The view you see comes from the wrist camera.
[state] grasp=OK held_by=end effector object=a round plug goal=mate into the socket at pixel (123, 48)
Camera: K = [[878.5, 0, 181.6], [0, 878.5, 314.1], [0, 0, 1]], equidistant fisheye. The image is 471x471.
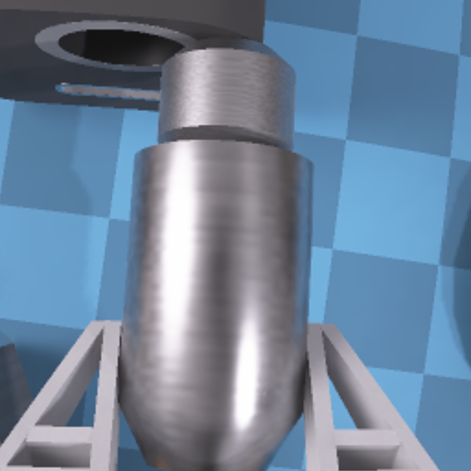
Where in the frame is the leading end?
[229, 54]

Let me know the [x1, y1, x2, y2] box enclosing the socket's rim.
[57, 28, 189, 65]

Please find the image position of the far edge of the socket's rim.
[126, 65]

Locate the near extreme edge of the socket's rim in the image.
[121, 29]

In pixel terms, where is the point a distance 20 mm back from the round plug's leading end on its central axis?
[221, 213]

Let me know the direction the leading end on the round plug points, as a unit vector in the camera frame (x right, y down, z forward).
[0.06, -1.00, 0.07]

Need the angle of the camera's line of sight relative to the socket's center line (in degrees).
74°

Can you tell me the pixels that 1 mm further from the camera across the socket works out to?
2.1

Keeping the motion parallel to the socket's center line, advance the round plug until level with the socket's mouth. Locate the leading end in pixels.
[230, 49]

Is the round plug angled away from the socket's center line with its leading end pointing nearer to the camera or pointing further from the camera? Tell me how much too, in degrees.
Further, 5°

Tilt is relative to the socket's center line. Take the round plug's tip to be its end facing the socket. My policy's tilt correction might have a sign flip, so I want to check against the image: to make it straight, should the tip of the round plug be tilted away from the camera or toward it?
The tip should be tilted toward the camera.

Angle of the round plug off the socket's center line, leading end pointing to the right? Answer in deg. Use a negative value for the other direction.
-1

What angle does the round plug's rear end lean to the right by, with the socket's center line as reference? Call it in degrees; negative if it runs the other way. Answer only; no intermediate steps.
+1

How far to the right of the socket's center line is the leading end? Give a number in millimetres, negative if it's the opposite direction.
+13.2

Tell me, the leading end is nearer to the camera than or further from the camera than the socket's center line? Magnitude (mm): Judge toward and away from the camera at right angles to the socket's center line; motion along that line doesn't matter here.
Nearer, 3.9 mm

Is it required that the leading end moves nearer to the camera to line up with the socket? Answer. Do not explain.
No

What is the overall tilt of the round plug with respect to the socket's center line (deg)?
5°
